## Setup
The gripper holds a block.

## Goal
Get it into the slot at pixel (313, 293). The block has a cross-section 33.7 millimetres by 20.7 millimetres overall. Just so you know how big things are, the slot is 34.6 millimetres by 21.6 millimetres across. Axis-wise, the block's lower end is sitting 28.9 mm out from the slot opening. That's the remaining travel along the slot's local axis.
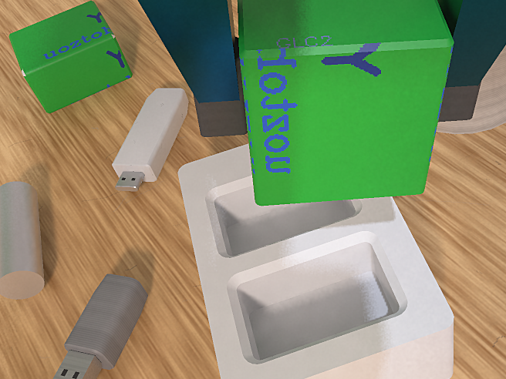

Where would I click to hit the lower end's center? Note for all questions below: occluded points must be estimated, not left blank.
(334,165)
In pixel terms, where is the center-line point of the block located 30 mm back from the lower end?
(339,44)
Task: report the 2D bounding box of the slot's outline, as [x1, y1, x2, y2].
[233, 235, 401, 358]
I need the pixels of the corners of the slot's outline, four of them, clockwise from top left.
(233,281), (368,235), (401,306), (252,358)
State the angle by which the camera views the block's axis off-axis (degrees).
44°
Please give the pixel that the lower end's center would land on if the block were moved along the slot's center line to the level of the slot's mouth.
(350,247)
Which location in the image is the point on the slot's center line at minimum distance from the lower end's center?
(290,214)
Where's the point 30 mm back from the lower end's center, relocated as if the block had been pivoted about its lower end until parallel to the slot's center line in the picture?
(311,46)
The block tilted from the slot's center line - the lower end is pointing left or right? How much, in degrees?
Left, 9°
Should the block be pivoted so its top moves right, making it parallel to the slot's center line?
No
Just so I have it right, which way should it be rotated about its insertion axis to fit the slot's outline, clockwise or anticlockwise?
Anticlockwise
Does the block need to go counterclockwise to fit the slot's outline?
Yes
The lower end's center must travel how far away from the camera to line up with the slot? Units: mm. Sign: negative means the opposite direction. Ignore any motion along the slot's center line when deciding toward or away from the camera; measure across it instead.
-10.3
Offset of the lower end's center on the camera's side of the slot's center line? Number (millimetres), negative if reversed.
-10.3
